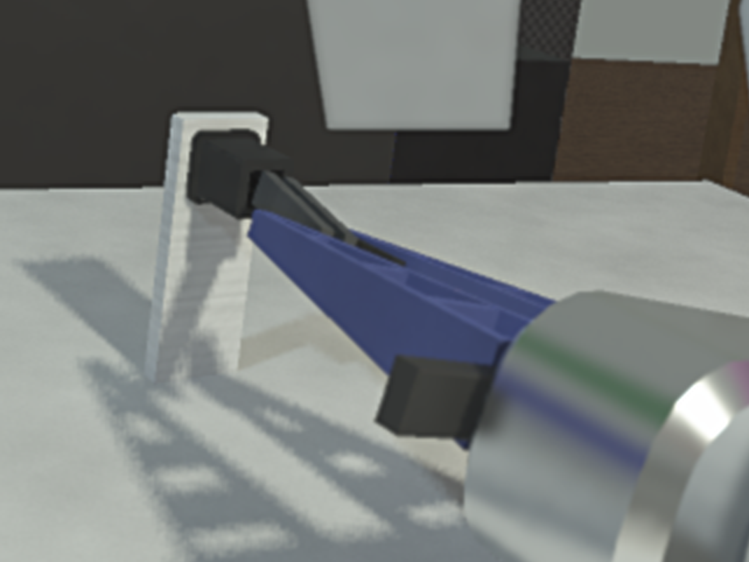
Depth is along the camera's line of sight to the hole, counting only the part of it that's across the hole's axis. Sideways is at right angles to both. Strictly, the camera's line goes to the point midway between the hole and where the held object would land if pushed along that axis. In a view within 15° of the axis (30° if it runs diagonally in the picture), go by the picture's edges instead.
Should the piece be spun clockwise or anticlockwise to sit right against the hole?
anticlockwise

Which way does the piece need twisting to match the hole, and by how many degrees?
Counterclockwise, 13.3°

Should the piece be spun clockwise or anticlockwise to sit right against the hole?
anticlockwise

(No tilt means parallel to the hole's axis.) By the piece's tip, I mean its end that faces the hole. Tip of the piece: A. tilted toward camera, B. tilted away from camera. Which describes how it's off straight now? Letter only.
B
